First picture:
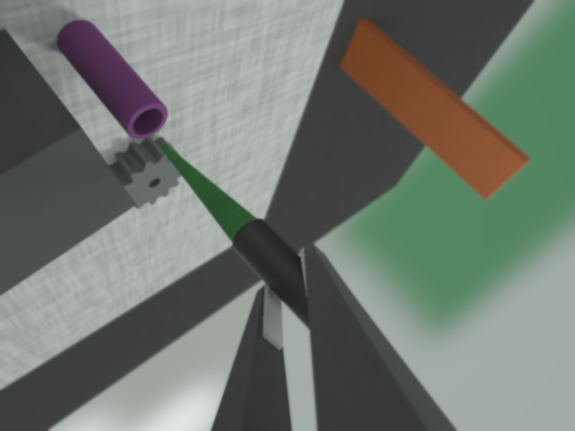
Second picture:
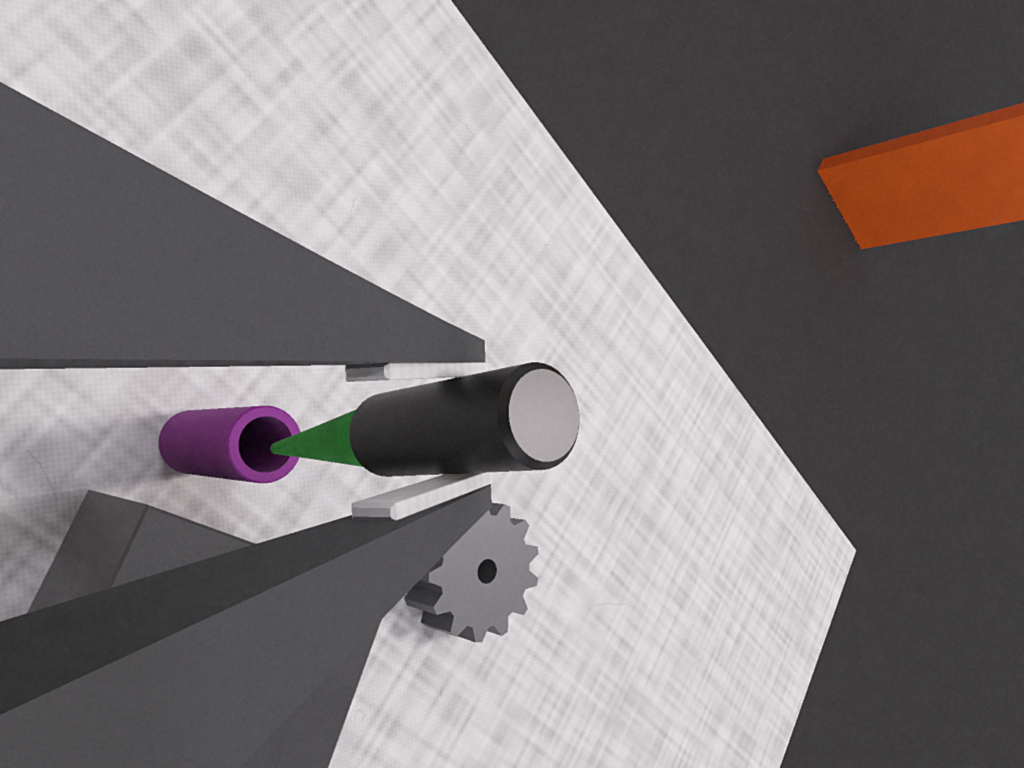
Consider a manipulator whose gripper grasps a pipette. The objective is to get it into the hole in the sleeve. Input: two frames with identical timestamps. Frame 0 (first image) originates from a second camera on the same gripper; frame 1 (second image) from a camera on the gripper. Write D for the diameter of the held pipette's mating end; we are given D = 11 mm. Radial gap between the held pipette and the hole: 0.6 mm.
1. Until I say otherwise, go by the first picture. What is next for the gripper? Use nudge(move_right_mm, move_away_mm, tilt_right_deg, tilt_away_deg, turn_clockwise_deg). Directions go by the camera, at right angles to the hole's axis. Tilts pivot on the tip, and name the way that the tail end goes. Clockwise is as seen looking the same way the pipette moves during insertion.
nudge(1.4, 3.4, -4, 1, 0)
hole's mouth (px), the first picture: (148, 122)
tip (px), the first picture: (163, 146)
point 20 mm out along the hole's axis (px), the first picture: (180, 159)
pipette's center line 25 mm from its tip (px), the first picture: (209, 193)
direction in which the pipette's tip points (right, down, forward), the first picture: [-0.68, -0.67, 0.29]
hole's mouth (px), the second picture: (266, 444)
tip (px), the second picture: (275, 448)
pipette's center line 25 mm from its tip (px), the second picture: (332, 441)
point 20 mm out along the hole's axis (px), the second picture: (306, 445)
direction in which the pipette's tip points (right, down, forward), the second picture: [-0.62, 0.11, 0.77]
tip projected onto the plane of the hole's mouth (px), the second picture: (249, 447)
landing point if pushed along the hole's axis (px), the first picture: (141, 119)
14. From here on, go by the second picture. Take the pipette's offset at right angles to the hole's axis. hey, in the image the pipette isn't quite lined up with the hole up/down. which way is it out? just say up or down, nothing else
down
